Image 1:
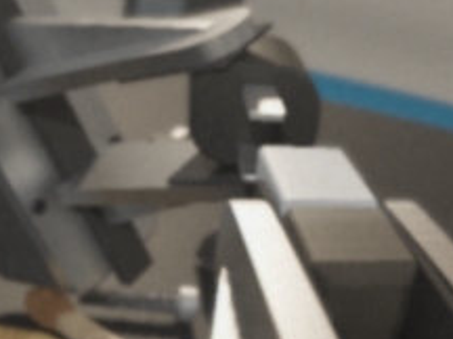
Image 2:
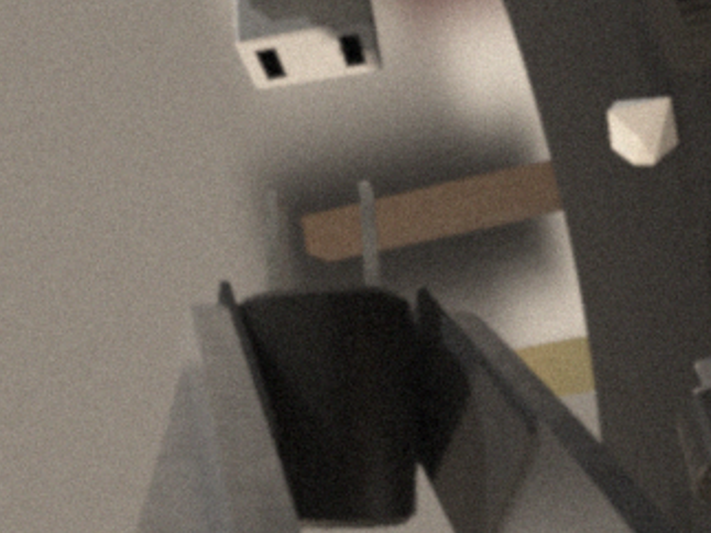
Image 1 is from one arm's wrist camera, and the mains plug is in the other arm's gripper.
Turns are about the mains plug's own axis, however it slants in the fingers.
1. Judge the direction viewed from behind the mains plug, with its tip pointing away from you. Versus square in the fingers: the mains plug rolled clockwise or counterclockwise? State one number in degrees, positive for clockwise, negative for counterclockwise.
-27
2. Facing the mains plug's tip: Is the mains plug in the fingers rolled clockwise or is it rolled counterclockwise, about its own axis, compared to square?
Clockwise
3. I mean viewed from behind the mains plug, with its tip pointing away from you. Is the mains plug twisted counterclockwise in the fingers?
Yes
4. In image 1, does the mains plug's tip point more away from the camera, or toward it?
Toward
